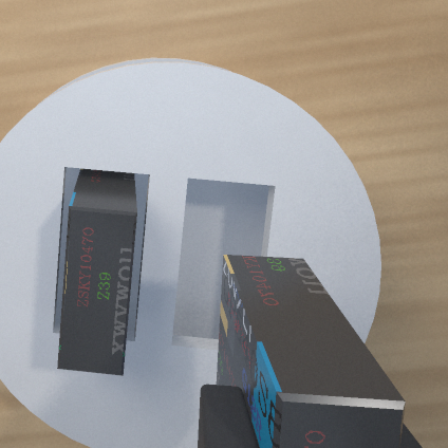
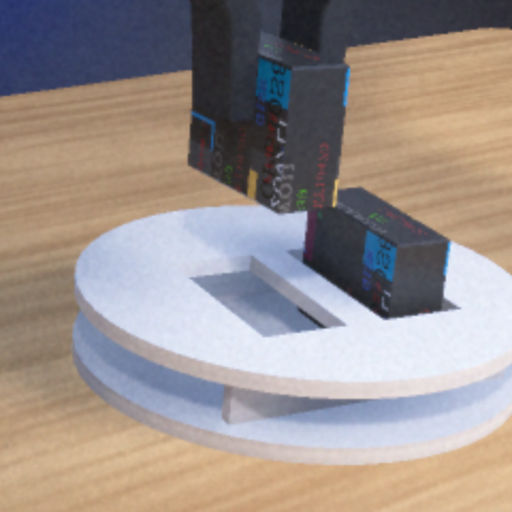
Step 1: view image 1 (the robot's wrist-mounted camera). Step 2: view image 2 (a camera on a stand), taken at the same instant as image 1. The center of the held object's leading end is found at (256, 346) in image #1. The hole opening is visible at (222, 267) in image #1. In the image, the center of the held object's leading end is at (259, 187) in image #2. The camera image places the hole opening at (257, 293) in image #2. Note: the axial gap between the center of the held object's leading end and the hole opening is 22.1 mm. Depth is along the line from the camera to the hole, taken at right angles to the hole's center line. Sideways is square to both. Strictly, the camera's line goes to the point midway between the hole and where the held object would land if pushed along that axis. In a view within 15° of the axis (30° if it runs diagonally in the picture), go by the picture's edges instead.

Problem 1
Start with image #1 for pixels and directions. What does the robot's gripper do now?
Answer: Turn the held object 3° clockwise, as seen from its back end. Then slide it straight in.
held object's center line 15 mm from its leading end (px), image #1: (287, 428)
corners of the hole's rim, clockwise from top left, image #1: (187, 178), (275, 185), (255, 354), (171, 345)
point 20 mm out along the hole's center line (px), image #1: (247, 329)
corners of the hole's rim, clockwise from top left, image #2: (171, 264), (250, 254), (348, 325), (263, 337)
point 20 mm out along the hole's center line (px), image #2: (265, 199)
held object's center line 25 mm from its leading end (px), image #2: (270, 60)
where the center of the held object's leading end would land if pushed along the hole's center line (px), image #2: (249, 291)
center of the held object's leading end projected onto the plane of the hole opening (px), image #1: (225, 274)
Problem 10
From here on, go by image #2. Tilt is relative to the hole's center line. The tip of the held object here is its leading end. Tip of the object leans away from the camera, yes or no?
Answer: No
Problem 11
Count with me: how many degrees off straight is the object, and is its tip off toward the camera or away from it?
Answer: 2 degrees, toward the camera.
